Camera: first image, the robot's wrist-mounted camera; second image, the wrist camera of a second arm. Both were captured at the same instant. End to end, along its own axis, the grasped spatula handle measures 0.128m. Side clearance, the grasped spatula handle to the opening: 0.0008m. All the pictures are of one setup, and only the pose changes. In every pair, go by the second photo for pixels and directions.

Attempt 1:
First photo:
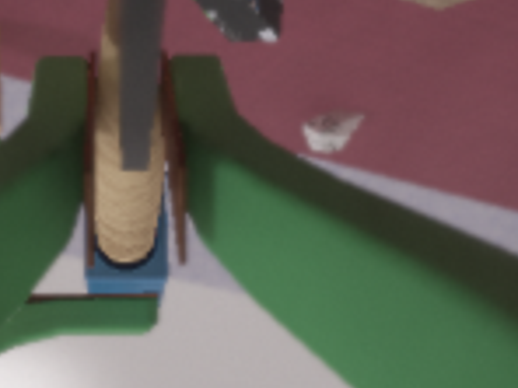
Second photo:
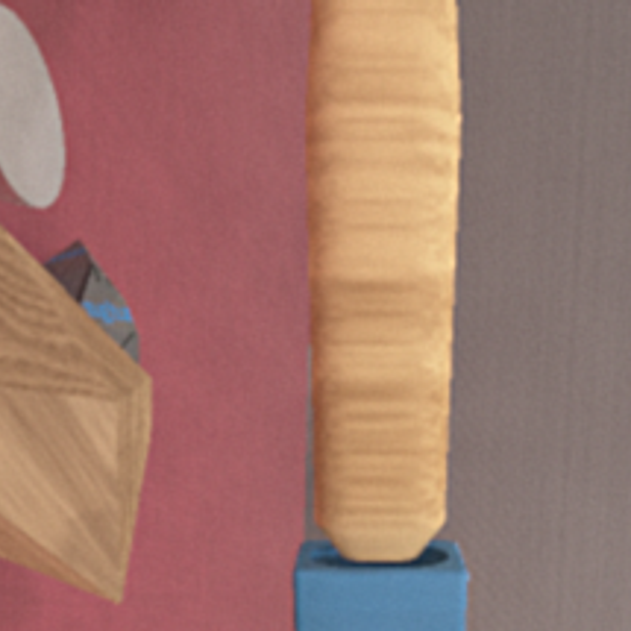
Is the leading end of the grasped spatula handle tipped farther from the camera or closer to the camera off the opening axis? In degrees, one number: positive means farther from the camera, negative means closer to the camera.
0.0
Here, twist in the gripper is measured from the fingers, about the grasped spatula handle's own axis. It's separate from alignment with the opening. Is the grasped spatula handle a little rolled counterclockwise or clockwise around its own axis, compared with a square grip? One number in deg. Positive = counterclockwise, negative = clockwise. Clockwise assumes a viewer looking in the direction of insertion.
0.0
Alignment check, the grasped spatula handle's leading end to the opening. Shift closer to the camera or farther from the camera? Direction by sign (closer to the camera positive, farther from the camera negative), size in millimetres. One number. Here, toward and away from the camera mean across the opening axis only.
0.0
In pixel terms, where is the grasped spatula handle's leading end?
[379, 553]
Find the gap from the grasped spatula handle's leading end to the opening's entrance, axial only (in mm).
0.1

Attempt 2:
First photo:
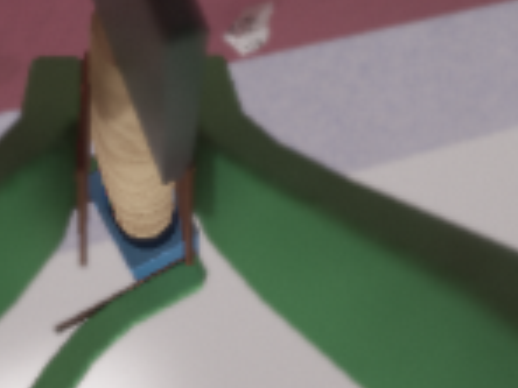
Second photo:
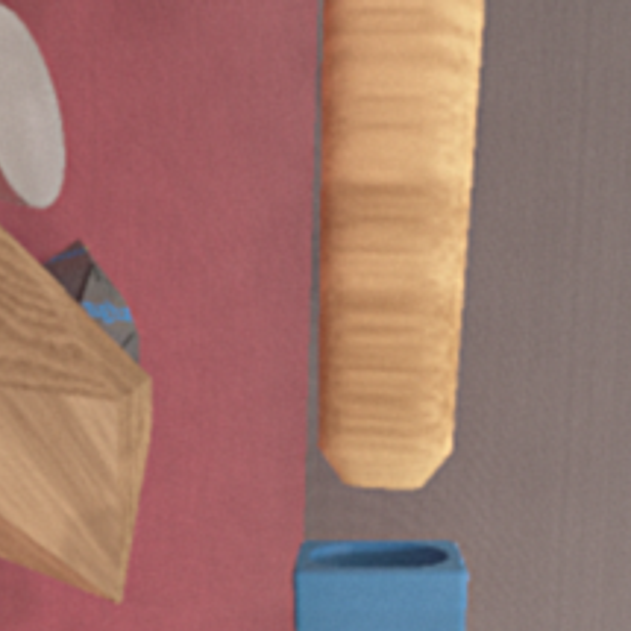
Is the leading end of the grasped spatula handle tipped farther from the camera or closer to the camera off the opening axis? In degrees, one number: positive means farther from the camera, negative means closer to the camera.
-1.3
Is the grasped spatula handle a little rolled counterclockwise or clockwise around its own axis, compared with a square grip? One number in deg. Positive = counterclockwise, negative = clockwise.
18.9
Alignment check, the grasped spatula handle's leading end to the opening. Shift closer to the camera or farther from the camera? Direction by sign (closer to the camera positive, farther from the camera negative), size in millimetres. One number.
0.1
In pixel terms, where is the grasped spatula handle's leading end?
[382, 483]
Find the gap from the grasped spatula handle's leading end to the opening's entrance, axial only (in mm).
8.5
